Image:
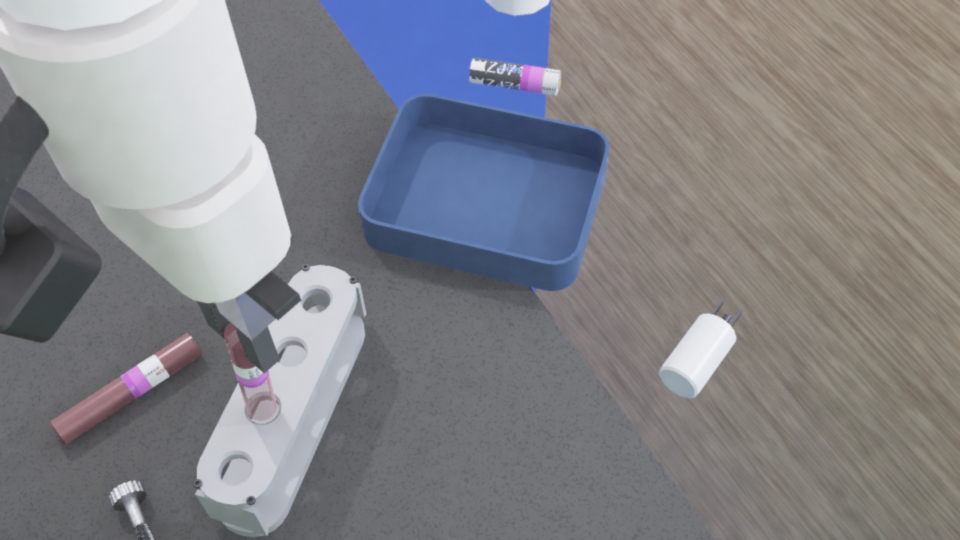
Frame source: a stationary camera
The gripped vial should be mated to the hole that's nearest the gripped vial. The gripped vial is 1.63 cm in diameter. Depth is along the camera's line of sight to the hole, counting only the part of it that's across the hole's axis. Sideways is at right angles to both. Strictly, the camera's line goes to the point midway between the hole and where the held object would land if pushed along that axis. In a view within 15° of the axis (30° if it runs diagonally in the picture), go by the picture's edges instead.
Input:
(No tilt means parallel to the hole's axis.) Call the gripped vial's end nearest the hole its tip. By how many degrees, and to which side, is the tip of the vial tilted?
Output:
3° to the left
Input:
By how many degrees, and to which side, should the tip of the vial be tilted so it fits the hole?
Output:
3° to the right
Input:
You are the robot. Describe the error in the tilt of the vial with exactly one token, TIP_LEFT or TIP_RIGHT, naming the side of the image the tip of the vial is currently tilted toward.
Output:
TIP_LEFT
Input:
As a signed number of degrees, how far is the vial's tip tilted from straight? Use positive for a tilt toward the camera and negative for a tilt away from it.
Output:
-6°
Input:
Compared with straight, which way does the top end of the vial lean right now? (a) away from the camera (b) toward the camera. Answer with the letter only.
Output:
b
